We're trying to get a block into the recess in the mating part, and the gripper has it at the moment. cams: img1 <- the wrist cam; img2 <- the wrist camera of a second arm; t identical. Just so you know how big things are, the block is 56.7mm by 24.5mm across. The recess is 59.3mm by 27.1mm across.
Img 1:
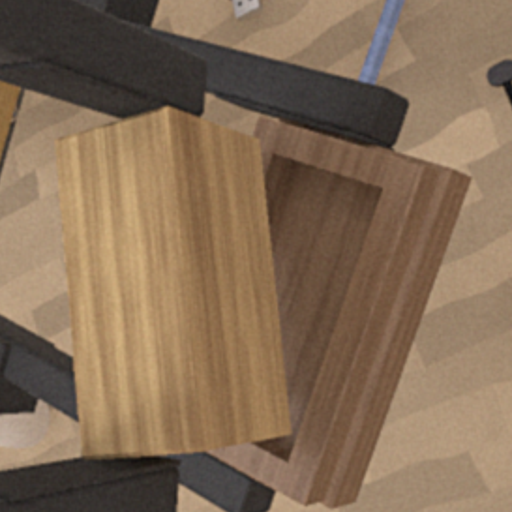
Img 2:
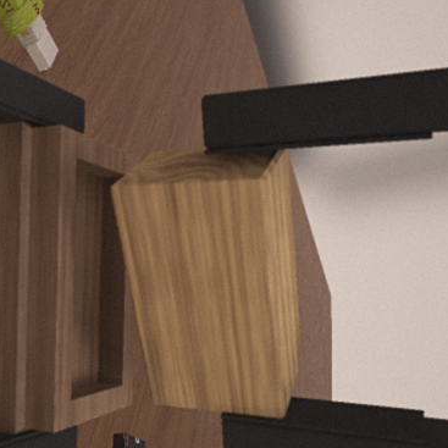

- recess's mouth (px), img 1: (280, 305)
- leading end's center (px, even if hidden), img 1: (222, 293)
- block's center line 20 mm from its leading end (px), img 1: (164, 289)
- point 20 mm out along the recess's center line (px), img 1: (228, 301)
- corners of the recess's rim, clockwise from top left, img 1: (272, 152), (383, 188), (288, 463), (188, 410)
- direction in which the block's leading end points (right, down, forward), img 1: [0.51, 0.04, 0.86]
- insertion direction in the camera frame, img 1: [0.54, 0.05, 0.84]
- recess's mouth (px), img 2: (101, 279)
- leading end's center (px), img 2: (150, 279)
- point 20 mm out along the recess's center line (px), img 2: (171, 281)
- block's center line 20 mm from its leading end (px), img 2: (230, 281)
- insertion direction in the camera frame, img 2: [-0.88, -0.02, 0.48]
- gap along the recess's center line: 16.2 mm
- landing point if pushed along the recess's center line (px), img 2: (93, 278)
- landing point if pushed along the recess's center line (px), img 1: (264, 297)

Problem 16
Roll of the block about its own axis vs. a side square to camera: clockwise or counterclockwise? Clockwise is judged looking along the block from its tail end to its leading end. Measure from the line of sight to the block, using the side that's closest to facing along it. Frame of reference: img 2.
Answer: counterclockwise

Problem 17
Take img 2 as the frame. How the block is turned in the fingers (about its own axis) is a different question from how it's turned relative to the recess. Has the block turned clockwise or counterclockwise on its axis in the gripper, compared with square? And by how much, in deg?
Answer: counterclockwise, 11°

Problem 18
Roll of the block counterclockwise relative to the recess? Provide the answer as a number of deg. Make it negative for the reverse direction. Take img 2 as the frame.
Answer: +28

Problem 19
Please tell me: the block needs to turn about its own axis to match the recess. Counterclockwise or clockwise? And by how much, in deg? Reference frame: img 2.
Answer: clockwise, 28°

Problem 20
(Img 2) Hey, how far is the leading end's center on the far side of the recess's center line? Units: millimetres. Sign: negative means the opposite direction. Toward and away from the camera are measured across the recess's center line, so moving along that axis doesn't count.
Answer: -4.2

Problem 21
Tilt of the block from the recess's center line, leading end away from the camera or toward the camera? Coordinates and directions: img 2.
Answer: toward

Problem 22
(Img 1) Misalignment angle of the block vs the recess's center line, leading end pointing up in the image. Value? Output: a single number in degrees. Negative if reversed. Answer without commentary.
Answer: +1
